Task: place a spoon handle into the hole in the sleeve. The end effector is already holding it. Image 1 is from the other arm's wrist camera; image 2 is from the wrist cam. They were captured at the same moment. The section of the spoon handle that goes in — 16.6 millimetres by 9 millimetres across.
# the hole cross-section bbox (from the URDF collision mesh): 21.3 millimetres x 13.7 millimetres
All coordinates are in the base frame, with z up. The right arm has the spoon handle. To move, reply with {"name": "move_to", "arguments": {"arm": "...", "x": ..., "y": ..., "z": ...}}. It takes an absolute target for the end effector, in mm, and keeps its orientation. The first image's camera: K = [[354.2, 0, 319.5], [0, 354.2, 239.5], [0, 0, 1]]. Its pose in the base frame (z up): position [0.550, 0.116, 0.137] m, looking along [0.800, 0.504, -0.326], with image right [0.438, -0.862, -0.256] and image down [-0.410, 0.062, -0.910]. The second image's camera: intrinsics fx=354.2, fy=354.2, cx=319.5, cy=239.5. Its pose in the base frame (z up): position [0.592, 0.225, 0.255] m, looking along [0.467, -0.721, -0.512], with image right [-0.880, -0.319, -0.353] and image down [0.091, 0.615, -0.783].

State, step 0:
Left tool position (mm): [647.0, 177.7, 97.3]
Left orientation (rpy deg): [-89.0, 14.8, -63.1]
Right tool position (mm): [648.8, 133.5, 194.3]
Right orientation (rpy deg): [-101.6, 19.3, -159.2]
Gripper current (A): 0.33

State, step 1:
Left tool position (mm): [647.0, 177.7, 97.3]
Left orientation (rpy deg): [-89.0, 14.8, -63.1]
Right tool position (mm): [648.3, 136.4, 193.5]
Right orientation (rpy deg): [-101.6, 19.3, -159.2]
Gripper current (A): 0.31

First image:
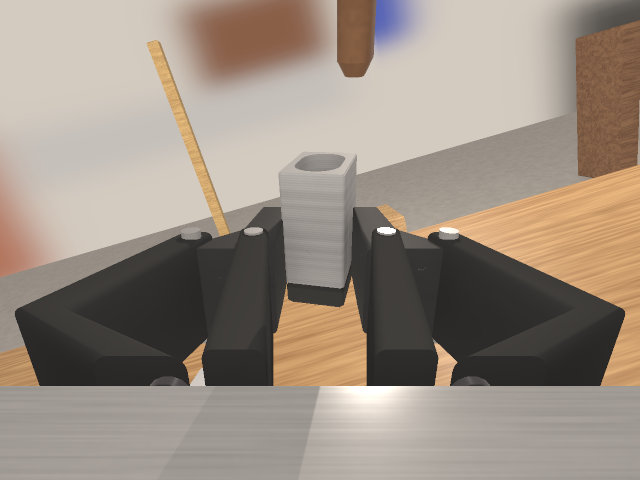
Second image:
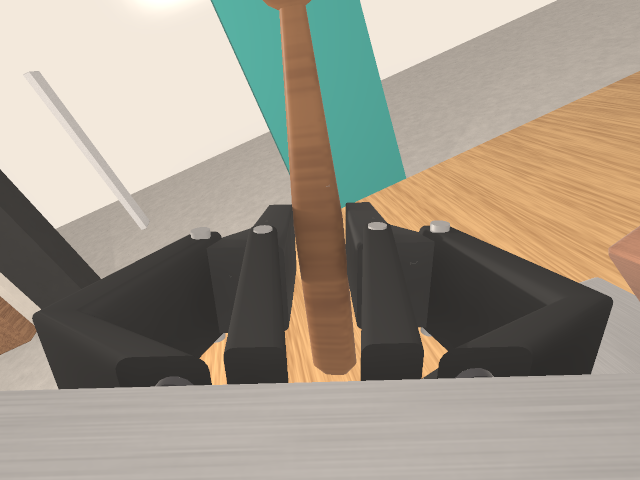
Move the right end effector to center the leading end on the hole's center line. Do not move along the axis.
{"name": "move_to", "arguments": {"arm": "right", "x": 639.5, "y": 143.5, "z": 195.4}}
